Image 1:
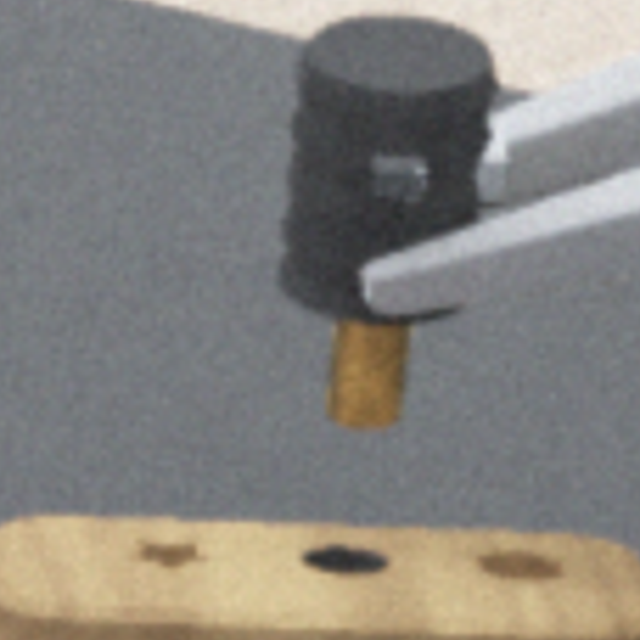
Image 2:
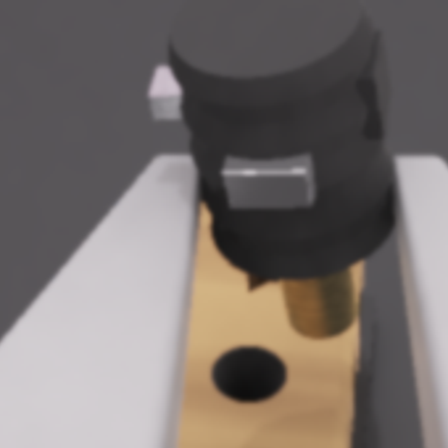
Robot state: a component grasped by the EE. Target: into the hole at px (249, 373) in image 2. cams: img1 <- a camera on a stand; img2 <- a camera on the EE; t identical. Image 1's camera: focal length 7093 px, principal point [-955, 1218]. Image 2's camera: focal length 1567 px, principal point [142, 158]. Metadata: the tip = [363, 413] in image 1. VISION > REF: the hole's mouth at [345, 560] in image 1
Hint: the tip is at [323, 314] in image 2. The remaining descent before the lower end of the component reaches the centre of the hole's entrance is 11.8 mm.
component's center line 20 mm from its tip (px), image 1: [382, 220]
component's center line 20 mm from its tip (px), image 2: [294, 165]
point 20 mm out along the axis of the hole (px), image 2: [247, 241]
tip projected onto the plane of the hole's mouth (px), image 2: [321, 390]
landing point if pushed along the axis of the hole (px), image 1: [352, 533]

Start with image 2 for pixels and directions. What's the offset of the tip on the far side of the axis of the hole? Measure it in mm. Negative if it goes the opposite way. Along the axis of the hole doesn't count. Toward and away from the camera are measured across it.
-2.2

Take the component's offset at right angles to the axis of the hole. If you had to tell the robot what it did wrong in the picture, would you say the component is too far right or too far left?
I'd say it's too far right.

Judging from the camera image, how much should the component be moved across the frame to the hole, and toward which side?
7.7 mm toward the left

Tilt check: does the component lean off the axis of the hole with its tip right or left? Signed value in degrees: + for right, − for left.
9

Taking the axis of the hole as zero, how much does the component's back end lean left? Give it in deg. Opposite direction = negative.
9

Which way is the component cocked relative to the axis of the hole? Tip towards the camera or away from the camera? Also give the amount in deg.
2° towards
